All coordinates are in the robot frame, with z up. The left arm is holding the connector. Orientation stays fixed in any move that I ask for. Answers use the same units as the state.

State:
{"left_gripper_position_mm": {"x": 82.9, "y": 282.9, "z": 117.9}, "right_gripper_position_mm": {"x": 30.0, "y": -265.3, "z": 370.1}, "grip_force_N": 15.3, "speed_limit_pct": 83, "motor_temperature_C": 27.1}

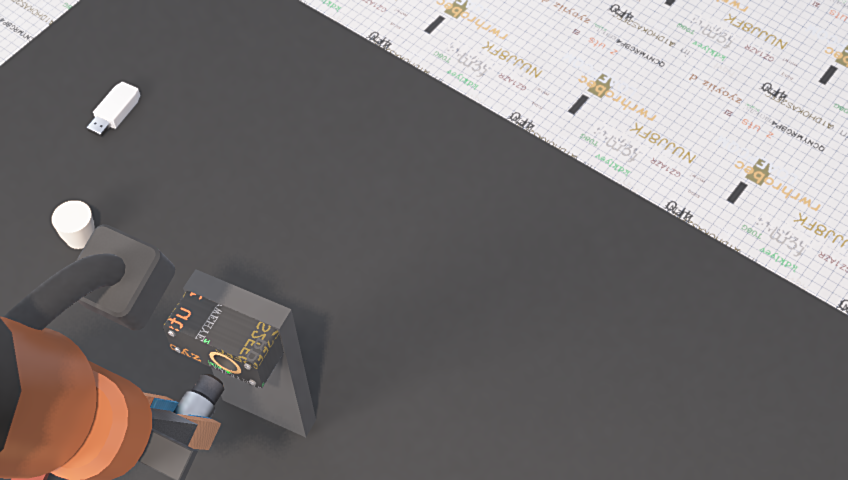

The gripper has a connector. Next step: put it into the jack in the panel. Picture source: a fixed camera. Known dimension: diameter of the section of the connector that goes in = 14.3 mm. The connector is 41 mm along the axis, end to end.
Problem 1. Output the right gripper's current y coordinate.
-265.3 mm
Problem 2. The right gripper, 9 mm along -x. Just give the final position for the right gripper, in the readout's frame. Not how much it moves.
{"x": 21.0, "y": -265.3, "z": 370.1}
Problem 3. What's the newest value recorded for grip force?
15.3 N
